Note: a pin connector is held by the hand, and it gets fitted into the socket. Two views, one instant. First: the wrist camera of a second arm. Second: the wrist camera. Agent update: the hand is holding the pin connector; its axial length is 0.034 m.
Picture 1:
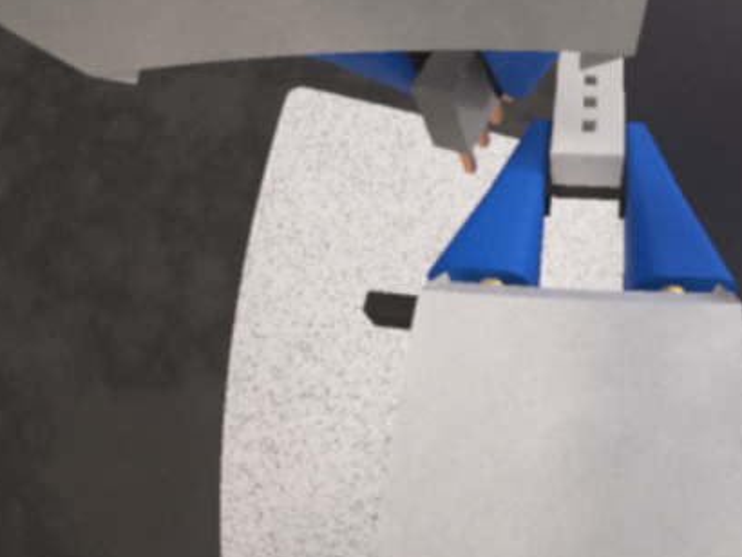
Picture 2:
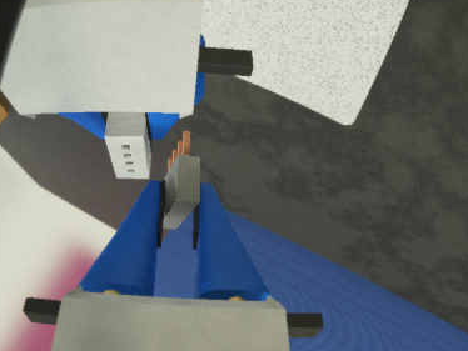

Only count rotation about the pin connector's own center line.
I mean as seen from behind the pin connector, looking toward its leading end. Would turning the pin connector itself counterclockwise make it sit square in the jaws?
Yes
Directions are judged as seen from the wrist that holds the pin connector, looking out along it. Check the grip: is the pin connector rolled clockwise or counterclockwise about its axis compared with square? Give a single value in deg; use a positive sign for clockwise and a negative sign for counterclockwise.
+15
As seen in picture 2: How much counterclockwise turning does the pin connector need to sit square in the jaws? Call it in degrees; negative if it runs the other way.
+15
